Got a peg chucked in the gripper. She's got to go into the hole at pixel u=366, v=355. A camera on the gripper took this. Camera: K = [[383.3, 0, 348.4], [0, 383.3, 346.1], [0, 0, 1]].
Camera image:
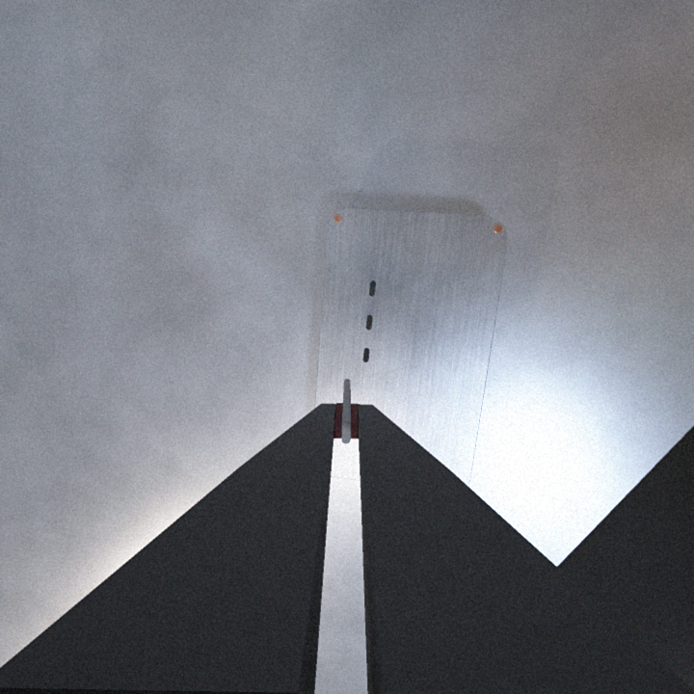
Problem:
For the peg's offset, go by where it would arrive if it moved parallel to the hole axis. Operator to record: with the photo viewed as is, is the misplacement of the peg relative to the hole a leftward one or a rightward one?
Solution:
Leftward

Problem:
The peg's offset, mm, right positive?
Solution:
-4.3 mm

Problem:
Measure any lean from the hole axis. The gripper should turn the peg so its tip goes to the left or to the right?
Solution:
So the tip goes to the right.

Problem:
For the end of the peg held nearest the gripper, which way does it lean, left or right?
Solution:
right

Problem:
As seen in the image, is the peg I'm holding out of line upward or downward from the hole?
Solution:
downward

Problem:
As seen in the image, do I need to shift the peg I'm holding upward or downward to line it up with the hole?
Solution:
upward
